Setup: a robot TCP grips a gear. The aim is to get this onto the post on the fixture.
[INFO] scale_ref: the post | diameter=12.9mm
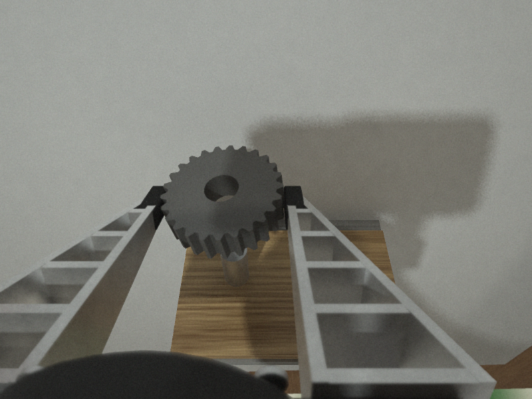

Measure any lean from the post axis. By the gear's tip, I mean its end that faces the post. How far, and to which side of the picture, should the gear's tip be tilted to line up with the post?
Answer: 6° to the left
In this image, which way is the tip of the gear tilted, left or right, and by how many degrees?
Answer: Right, 6 degrees
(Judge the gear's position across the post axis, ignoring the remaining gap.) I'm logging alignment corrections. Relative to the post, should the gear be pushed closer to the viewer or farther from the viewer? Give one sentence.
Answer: It should be pushed closer to the viewer.
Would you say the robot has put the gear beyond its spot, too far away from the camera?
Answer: Yes
